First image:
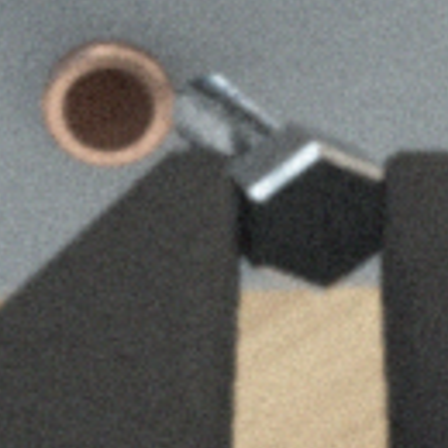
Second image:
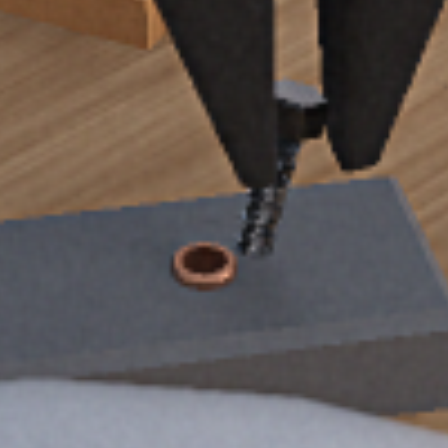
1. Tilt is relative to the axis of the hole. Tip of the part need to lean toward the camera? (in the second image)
No
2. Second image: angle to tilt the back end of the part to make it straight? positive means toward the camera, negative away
+10°
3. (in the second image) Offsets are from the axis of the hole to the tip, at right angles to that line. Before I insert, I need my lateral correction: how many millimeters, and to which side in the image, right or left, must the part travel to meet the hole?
6 mm, left
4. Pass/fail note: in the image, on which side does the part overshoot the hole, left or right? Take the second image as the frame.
Right
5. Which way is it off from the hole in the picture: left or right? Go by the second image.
Right
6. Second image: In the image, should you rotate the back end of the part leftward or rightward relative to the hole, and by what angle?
Leftward, 13°
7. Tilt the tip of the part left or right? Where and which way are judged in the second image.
Right
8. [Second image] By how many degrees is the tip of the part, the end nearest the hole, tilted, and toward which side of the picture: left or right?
13° to the left
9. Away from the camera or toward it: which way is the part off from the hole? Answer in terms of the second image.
away
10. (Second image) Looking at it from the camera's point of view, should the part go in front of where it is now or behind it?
front
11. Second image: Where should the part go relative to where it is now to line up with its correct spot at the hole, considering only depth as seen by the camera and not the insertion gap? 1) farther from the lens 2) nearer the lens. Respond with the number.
2
